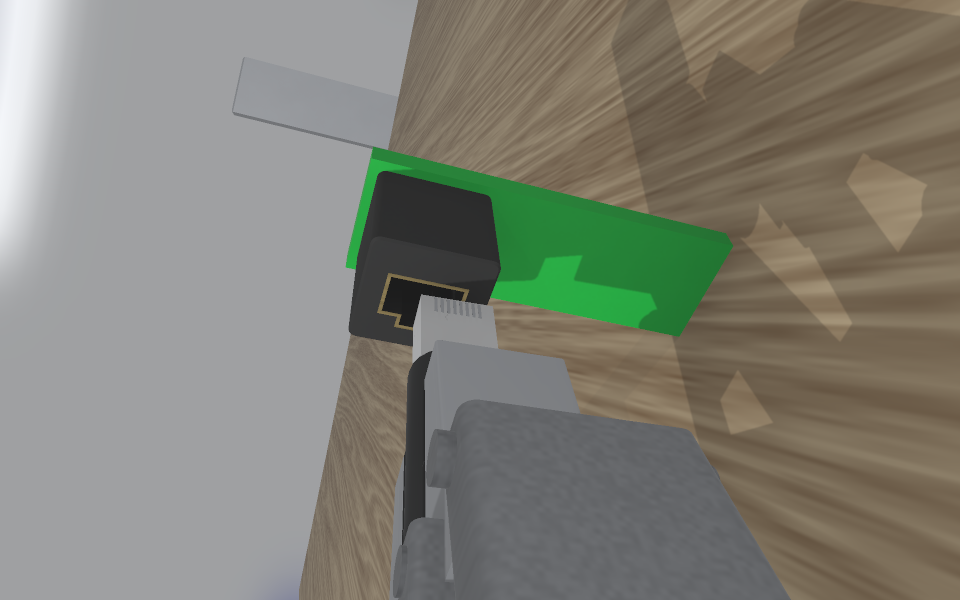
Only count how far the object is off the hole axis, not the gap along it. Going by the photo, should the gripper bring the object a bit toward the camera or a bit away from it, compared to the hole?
A bit toward the camera, 1.3 mm.

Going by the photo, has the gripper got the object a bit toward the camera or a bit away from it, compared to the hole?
A bit away from the camera, 1.3 mm.

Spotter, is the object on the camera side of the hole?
No

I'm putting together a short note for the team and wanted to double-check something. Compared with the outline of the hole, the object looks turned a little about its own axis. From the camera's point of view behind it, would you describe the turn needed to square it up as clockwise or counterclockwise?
Clockwise

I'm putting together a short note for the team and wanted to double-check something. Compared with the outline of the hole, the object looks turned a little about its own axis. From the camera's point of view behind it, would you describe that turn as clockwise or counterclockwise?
Counterclockwise

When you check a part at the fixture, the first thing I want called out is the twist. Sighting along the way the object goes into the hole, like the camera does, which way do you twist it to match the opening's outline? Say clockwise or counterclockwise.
clockwise

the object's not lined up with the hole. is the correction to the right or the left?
to the left

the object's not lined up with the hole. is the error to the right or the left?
to the right

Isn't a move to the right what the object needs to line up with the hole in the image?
No
